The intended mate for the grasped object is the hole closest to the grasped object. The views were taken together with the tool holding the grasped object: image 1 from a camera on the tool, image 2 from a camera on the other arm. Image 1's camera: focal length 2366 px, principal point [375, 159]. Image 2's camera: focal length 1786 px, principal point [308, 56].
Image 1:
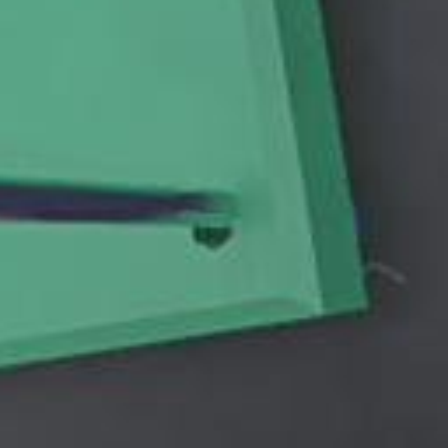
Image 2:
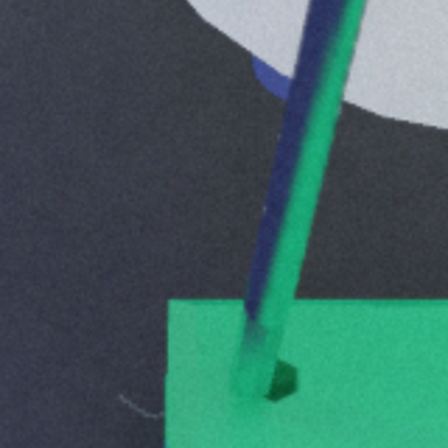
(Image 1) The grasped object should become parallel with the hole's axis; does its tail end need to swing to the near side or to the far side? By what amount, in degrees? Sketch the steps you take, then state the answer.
If it were straight, the grasped object would be seen about 22° from end-on
It's seen about 27° from end-on
Its tail end leans 27 - 22 = 5° to the far side, so its tip points to the near side
So: 5° to the near side

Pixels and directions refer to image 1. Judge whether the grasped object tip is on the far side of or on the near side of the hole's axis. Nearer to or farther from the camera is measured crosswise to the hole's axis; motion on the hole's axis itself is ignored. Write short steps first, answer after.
Image 1: tip at [224, 208], hole at [211, 226]
Image 2: tip at [248, 384], hole at [273, 379]
Let g be the gap along the axis, d the offset away from image 1's camera, and s the offset downward in image 1
s ≈ -1.4 mm
In image 1 it looks -1.1 mm out along the axis: 0.39 g + 0.92 d + 0.01 s = -1.1
In image 2 it looks -0.5 mm out along the axis: 0.55 g + 0.01 d + 0.83 s = -0.5
Solving: g = 1.2 mm, d = -1.7 mm
So: Near side

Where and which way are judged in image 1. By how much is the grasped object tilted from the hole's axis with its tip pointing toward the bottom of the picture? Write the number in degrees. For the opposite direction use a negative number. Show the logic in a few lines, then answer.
Tip at [224, 208]
30 mm back along its center line: [19, 199]
If it were straight, that would be at [51, 216]
The difference has a component of 19.4 px toward the top of the picture
At about 15.04 px/mm, that's 19.4 / 15.04 = 1.3 mm
Its tail end leans asin(1.3 / 30) = 2° that way, so its tip points toward the bottom of the picture
So: 2

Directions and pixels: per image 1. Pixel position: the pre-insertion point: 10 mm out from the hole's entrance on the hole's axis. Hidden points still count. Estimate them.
[159, 230]

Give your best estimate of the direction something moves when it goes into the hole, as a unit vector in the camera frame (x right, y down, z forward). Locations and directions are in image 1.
[0.32, 0.00, 0.95]

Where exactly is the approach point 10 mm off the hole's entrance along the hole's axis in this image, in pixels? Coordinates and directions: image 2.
[282, 295]

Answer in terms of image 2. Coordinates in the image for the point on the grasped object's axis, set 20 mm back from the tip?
[287, 216]

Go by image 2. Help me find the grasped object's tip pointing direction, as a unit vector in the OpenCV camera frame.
[-0.14, 0.65, 0.75]

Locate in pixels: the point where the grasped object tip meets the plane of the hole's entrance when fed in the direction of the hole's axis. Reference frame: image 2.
[247, 393]

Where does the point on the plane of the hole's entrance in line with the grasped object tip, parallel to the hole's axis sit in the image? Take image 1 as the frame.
[230, 207]
